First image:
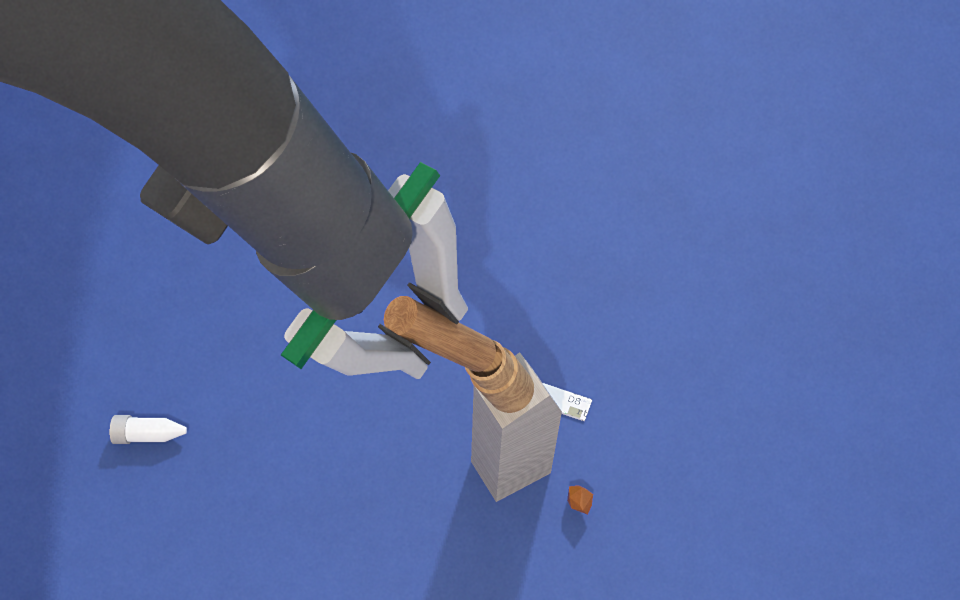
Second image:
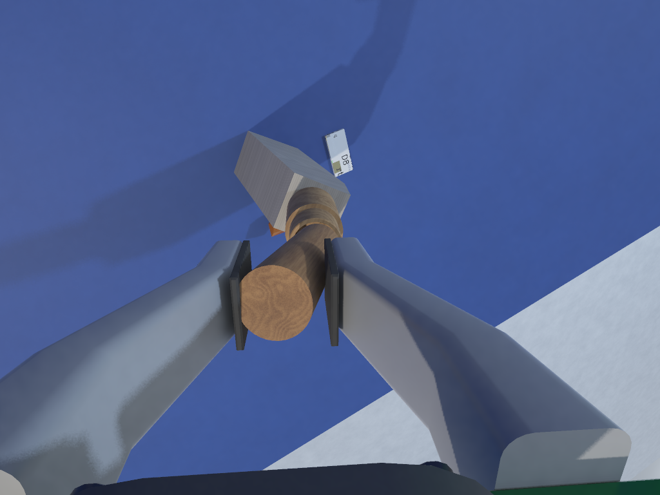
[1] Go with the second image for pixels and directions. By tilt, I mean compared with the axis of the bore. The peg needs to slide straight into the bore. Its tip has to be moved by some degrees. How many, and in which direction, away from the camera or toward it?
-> 11 degrees, toward the camera.
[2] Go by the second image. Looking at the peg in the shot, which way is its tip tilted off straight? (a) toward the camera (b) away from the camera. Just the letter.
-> b
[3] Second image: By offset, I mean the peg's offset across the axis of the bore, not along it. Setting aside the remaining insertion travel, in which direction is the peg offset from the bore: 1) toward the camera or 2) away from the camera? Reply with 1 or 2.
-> 1
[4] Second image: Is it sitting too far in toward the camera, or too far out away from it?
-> Too far in toward the camera
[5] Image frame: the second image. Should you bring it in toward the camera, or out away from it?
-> Out away from it
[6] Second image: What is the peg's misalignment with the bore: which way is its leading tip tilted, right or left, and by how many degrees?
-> Right, 10 degrees
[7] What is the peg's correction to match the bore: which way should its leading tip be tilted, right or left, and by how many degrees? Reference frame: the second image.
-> Left, 10 degrees
